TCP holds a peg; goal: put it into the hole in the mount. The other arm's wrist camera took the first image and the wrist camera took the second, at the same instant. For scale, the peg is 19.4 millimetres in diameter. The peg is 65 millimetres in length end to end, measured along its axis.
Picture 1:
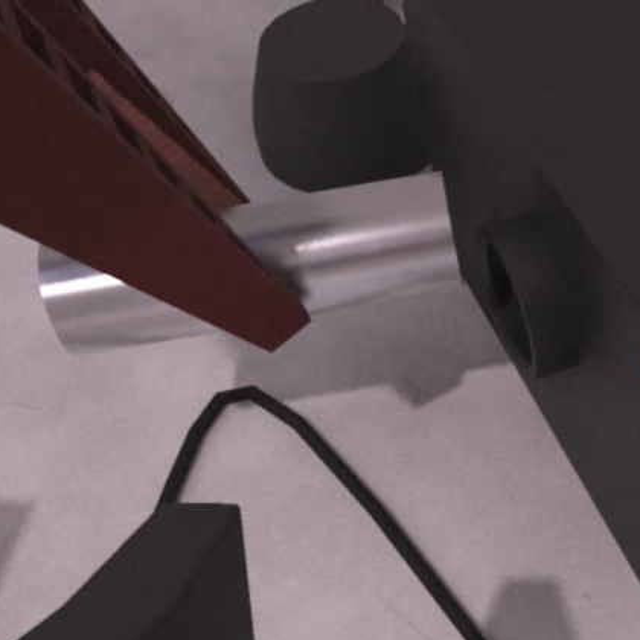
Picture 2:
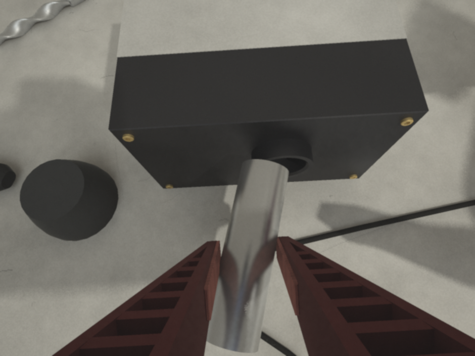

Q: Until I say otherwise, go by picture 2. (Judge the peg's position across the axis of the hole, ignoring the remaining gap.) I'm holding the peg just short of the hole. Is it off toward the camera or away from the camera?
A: It's off toward the camera.
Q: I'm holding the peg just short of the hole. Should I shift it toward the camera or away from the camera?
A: I should shift it away from the camera.
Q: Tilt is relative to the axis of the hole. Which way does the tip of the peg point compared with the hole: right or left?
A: Right
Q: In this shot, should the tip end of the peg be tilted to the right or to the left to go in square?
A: It should be tilted to the left.
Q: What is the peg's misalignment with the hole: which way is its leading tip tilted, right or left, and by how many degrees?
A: Right, 15 degrees
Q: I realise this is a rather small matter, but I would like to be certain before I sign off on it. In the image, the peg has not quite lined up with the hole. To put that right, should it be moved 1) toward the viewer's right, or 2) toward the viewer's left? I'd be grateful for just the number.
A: 1
